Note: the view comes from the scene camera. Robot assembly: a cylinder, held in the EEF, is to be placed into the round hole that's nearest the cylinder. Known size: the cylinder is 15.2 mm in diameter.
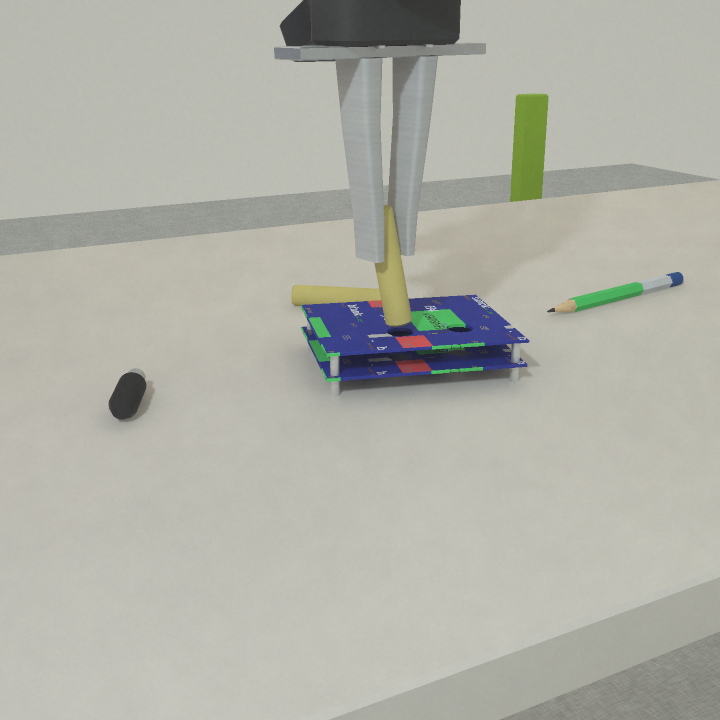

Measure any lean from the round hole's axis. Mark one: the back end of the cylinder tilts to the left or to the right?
left
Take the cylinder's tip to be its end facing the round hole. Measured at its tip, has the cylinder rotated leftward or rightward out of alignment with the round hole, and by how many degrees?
Rightward, 11°
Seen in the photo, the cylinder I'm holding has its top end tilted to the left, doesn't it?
Yes
